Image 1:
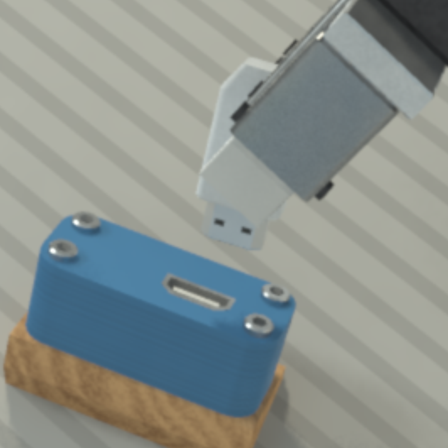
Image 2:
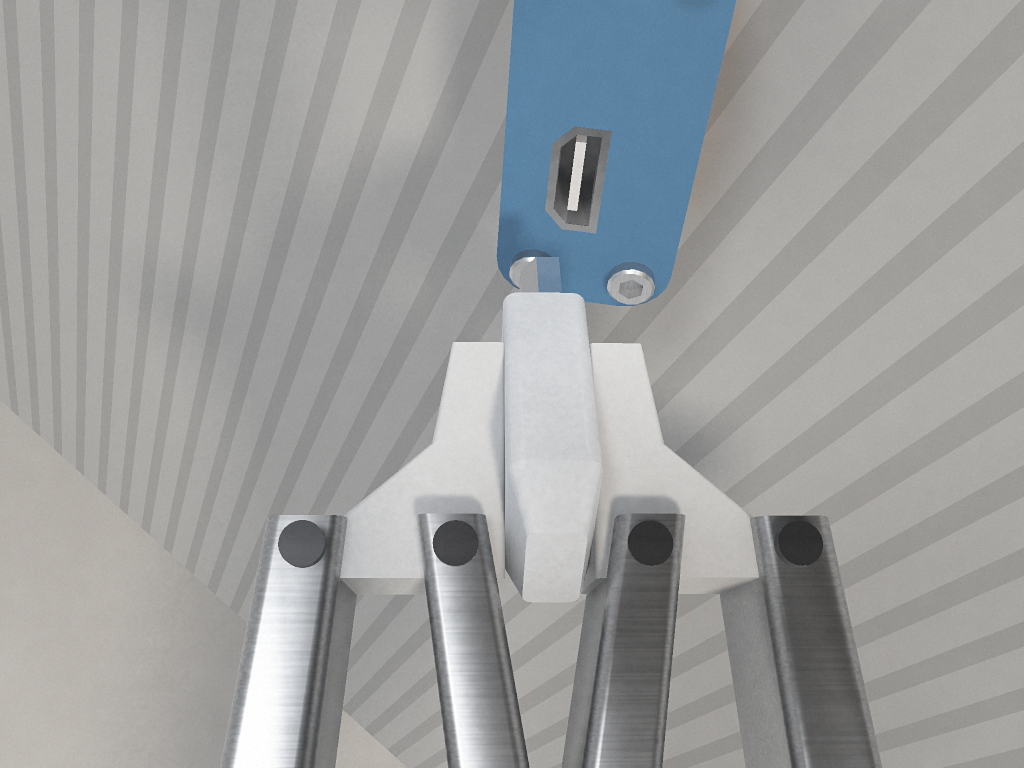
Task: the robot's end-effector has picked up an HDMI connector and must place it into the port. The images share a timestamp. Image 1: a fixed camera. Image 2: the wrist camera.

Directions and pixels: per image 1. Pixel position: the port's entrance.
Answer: (196, 294)
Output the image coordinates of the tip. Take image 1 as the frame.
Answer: (230, 240)
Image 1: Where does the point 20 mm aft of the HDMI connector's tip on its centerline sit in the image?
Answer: (251, 156)
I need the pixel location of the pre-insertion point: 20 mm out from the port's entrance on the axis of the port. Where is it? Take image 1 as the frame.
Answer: (216, 221)
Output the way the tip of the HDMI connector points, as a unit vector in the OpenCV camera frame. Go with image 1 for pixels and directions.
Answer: [-0.21, 0.86, 0.47]
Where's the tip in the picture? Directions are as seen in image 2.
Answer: (536, 299)
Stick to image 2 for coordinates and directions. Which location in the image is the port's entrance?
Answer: (576, 181)
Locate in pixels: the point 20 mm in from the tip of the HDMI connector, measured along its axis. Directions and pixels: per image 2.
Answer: (544, 418)
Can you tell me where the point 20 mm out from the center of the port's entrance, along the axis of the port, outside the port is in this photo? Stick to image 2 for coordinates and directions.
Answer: (563, 282)
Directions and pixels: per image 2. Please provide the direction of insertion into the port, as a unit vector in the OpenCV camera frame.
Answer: [0.12, -0.74, 0.66]
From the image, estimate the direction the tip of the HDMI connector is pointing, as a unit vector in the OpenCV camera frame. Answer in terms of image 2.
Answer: [-0.02, -0.71, 0.70]
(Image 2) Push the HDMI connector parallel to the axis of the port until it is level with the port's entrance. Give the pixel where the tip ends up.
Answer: (550, 206)
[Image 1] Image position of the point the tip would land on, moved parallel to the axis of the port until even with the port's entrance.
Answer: (212, 307)
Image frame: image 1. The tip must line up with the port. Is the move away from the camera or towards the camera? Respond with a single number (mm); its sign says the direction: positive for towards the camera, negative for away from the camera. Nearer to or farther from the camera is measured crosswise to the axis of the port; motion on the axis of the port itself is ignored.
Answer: -3.7
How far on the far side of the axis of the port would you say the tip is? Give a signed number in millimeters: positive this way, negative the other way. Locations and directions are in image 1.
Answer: -3.7
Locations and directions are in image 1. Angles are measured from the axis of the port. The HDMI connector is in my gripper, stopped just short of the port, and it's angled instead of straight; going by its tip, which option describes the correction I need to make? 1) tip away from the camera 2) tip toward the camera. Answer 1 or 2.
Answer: 1
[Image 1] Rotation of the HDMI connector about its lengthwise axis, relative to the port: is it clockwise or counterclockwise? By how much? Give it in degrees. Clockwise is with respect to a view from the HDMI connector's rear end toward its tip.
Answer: 2° counterclockwise
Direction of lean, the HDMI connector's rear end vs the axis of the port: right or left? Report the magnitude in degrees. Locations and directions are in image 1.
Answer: 2° left
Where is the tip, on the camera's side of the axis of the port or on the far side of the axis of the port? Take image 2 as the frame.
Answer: far side
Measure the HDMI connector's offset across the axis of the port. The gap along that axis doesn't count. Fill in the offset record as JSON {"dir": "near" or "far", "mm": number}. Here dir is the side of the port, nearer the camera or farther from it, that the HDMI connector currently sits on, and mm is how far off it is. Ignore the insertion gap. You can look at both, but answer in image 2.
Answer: {"dir": "far", "mm": 4.7}
